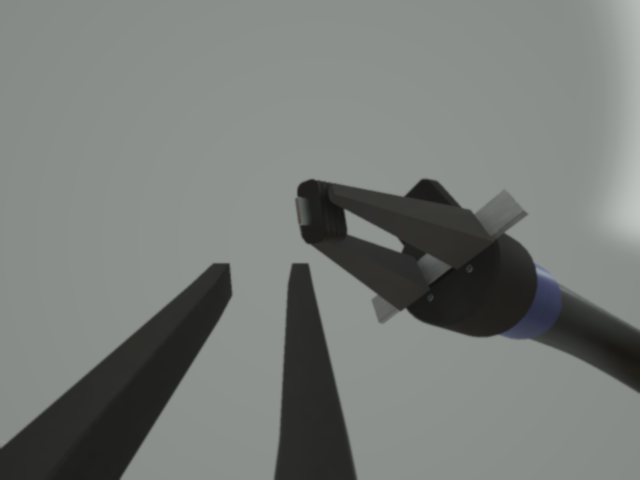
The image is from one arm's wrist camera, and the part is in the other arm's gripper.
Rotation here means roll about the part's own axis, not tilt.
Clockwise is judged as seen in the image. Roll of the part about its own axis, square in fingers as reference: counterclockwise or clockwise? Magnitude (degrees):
30° clockwise

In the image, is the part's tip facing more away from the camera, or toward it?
toward

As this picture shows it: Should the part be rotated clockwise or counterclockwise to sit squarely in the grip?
counterclockwise
